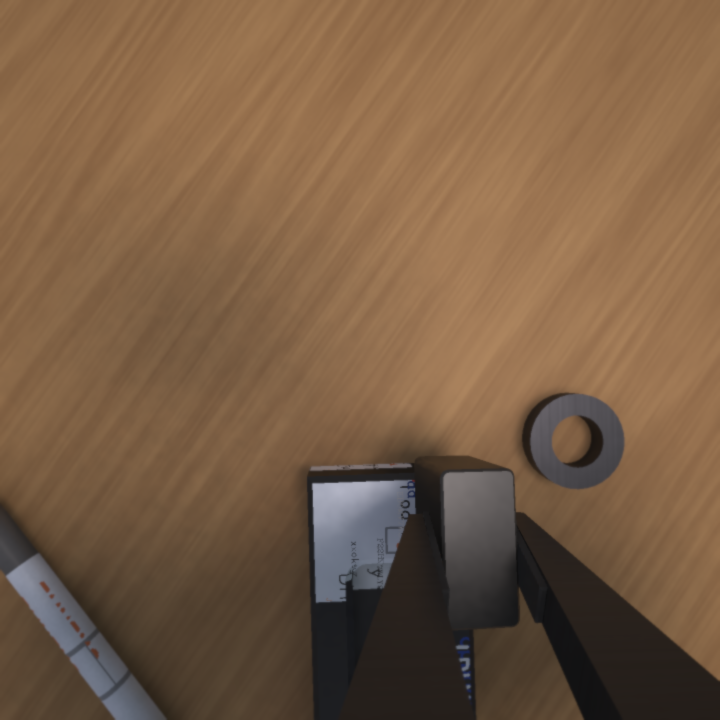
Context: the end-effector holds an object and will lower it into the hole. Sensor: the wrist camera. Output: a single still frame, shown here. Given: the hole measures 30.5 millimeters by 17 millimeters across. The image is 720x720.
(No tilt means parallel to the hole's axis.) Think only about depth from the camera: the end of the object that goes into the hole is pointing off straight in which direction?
Away from the camera

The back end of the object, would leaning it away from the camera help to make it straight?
Yes
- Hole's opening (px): (392,634)
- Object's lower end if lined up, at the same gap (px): (393,643)
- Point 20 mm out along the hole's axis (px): (402,690)
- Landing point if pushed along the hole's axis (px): (441,512)
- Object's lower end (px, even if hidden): (444,517)

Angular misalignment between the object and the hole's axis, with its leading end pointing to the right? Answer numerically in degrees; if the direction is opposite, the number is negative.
-5

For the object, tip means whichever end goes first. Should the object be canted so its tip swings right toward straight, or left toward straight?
Right

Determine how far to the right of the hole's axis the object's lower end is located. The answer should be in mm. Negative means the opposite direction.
19.3
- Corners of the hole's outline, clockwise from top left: (352,567), (428,564), (432,701), (356,704)

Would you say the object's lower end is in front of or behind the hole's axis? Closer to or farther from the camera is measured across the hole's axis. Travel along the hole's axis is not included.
In front

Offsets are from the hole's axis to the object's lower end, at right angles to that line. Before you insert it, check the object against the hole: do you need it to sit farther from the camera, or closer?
Farther
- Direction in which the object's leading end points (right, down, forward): [-0.08, 0.09, 0.99]
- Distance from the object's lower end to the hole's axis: 29.2 mm
